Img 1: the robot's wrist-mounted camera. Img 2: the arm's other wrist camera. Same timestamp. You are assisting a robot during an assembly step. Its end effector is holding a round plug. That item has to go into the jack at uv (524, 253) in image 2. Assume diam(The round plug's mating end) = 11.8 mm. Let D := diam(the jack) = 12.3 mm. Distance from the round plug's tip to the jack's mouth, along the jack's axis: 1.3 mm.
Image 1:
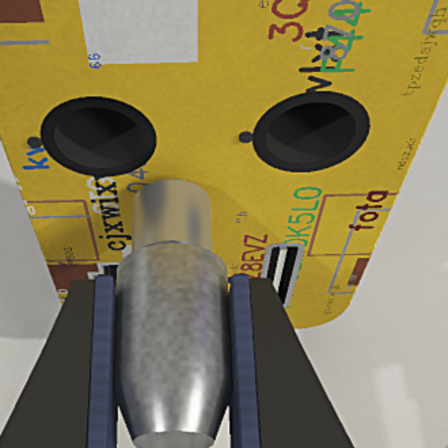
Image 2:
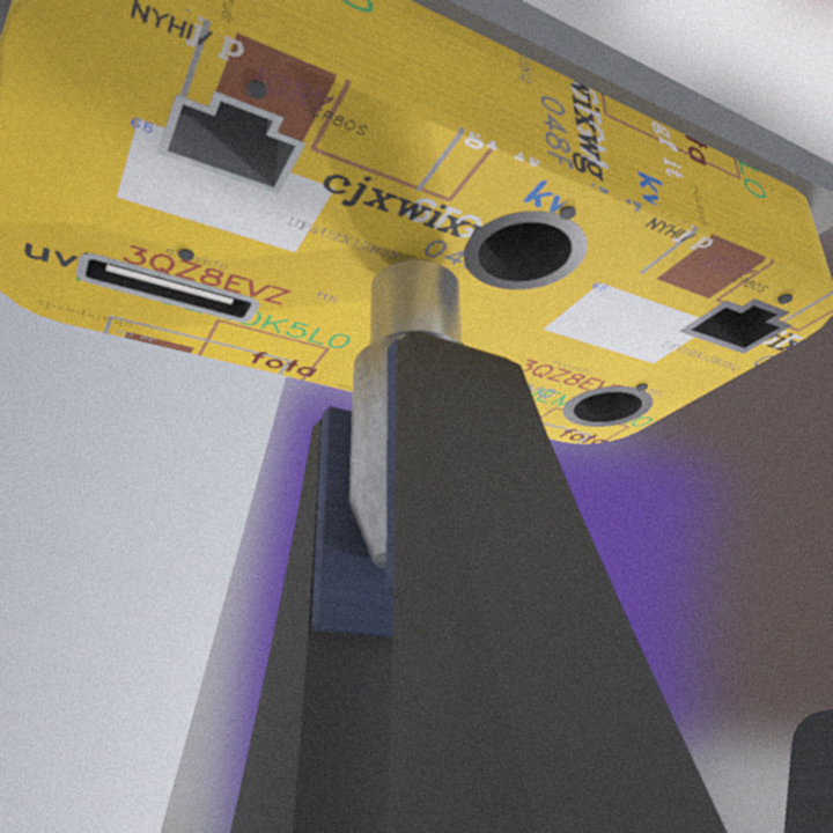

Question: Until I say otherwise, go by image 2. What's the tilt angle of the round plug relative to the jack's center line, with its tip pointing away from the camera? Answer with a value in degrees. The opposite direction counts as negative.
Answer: 0

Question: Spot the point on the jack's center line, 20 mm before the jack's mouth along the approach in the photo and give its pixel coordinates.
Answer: (537, 386)

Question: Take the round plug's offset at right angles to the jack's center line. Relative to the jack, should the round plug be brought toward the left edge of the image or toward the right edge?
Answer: It should be brought toward the right edge.

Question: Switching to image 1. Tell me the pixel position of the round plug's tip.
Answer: (171, 195)

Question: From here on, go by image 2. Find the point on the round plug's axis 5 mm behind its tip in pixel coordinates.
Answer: (415, 308)

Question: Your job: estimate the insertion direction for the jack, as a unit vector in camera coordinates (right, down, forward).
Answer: [-0.01, -0.89, 0.45]

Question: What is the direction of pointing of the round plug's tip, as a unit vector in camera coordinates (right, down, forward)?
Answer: [-0.01, -0.89, 0.45]

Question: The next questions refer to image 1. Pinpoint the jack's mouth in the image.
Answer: (99, 139)

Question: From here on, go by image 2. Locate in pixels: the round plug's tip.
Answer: (415, 277)

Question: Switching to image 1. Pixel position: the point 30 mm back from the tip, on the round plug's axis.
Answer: (173, 377)

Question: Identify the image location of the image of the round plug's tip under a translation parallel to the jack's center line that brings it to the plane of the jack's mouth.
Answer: (171, 188)

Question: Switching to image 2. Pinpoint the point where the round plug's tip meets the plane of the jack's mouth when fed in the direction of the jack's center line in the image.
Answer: (415, 269)

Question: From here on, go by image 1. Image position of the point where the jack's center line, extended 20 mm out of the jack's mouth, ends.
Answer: (92, 262)

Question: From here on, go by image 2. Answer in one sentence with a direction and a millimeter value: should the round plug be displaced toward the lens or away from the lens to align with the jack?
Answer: It should be displaced 2.0 mm toward the lens.

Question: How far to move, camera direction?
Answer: 2.0 mm toward the camera.

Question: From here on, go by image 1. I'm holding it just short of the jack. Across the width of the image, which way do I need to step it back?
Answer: To the left.
